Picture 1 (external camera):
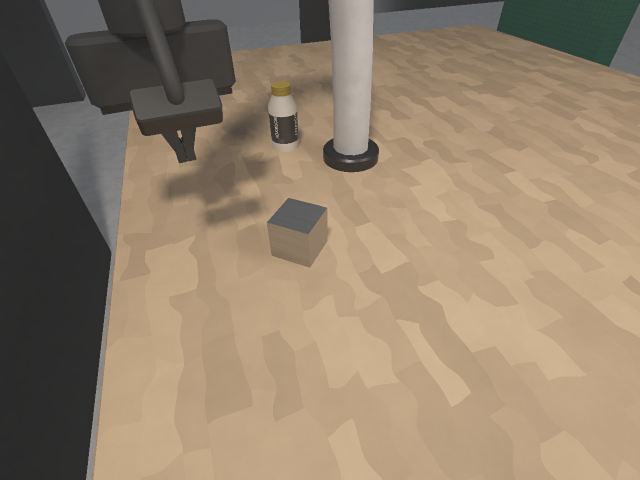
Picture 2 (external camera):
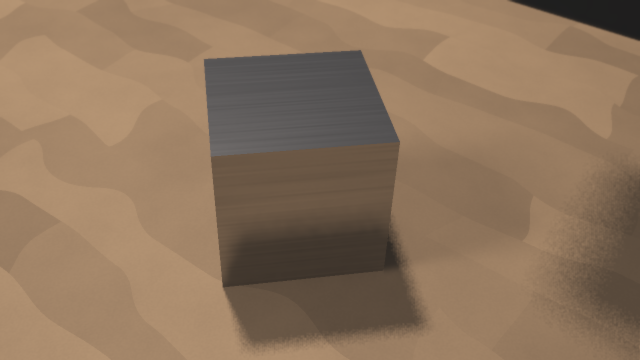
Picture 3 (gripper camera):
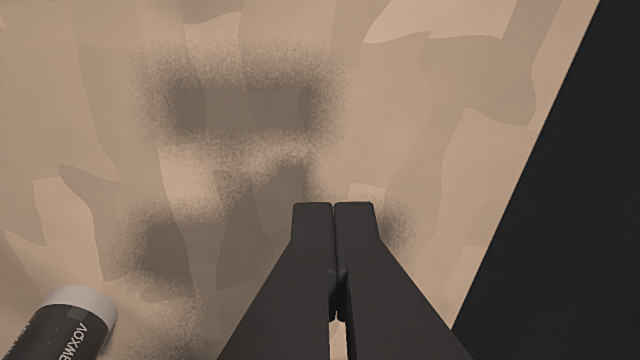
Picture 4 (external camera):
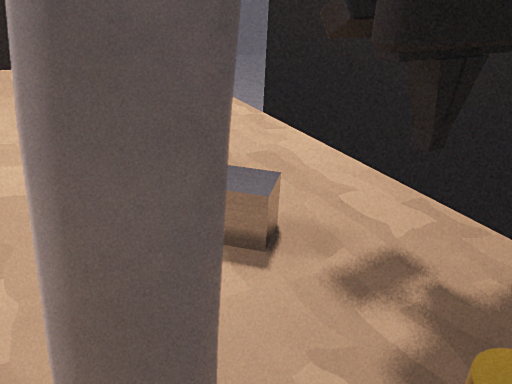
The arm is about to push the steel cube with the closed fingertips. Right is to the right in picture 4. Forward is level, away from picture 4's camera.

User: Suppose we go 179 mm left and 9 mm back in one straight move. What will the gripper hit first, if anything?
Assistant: Nothing
